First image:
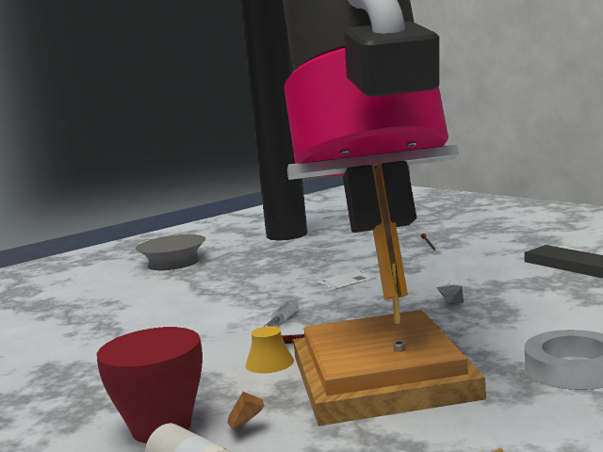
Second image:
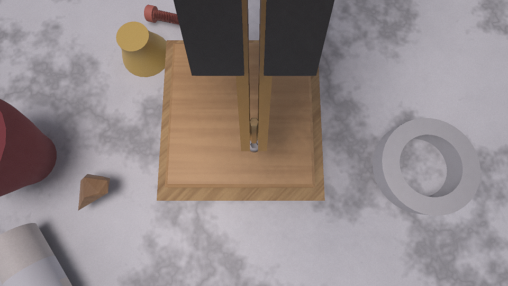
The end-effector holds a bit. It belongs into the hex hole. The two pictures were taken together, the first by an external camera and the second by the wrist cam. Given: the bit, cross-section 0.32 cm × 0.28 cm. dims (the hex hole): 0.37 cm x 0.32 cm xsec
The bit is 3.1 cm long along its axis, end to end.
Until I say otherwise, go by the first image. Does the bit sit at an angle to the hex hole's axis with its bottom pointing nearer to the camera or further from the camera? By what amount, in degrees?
0.3 deg further
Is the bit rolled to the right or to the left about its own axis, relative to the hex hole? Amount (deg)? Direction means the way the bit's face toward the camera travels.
Unclear from this view: somewhere between 30.0 deg left and 5.0 deg right. I'd look again from closer, or from another side.
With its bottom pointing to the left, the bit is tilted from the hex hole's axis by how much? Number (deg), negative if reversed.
0.2
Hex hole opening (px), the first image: [399, 342]
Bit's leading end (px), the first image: [397, 323]
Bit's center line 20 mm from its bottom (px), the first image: [394, 285]
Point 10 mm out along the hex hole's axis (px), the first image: [397, 324]
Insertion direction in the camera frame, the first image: [0.10, 0.97, 0.22]
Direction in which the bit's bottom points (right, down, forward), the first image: [0.10, 0.97, 0.23]
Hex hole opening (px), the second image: [254, 144]
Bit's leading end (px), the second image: [253, 140]
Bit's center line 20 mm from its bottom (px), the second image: [254, 129]
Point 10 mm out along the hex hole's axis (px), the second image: [254, 140]
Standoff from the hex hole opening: 10.8 mm
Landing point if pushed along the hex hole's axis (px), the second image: [253, 144]
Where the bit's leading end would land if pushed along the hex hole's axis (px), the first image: [398, 342]
